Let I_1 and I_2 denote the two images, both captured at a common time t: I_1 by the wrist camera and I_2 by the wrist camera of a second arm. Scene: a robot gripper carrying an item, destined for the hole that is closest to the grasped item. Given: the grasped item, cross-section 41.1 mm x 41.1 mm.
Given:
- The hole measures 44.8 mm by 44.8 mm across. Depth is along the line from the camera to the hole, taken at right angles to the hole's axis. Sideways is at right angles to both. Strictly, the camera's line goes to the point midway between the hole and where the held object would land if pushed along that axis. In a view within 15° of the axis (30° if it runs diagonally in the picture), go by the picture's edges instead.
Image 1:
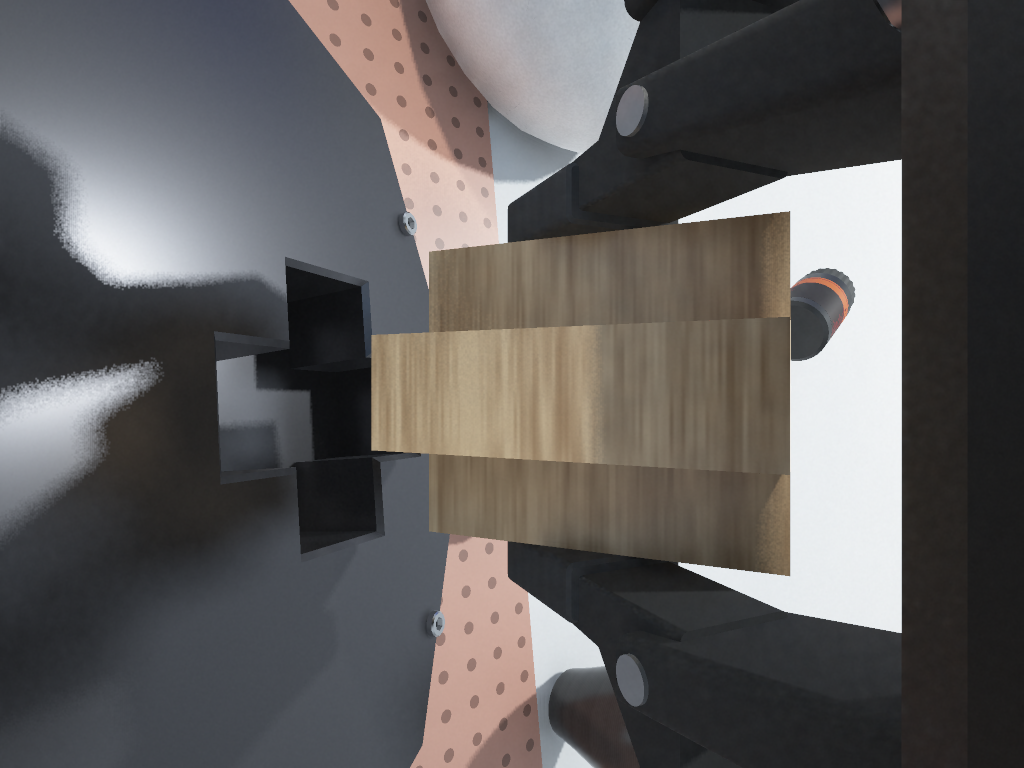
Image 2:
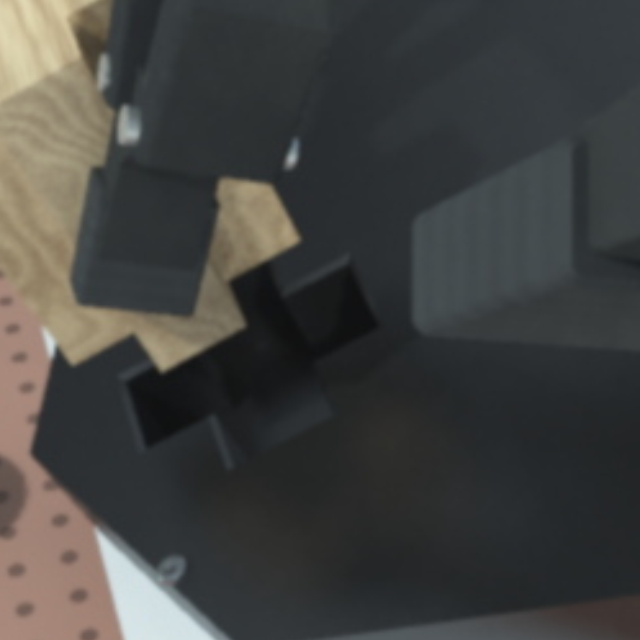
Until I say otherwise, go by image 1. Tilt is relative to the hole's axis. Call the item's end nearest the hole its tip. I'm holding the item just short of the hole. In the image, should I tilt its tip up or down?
Down

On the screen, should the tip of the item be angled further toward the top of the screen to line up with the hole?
No

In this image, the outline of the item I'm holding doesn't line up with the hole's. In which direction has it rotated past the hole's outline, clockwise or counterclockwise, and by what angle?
Counterclockwise, 2°.

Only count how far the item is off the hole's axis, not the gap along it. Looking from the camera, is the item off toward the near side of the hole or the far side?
Far side
